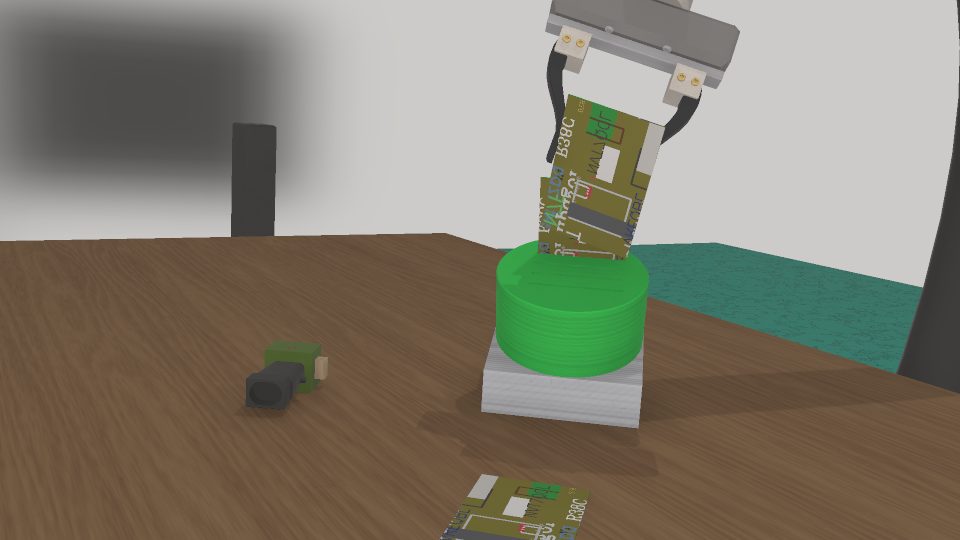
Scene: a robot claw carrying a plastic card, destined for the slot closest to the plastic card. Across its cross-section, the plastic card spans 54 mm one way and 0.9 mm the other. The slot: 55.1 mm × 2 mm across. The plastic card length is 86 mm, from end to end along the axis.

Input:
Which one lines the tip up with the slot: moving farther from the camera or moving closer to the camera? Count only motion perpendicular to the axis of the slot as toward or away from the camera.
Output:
closer
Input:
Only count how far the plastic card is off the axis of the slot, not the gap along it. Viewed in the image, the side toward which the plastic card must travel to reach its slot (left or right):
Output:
Left
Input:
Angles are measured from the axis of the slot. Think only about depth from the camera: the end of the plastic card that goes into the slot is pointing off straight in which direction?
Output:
Away from the camera
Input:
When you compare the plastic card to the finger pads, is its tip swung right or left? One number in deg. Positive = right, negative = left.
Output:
5.4
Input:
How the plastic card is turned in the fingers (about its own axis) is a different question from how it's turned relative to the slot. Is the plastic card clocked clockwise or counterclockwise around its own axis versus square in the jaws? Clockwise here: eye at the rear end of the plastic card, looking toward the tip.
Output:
clockwise
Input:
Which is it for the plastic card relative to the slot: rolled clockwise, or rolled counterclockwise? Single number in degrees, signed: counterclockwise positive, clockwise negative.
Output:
-15.3
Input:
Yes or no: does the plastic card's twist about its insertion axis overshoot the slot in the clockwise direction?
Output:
Yes
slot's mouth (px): (576, 287)
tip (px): (582, 241)
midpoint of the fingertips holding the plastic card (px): (590, 175)
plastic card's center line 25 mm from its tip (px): (591, 206)
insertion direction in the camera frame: [0.00, 0.87, 0.49]
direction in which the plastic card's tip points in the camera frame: [-0.13, 0.78, 0.62]
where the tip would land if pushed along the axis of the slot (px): (580, 285)
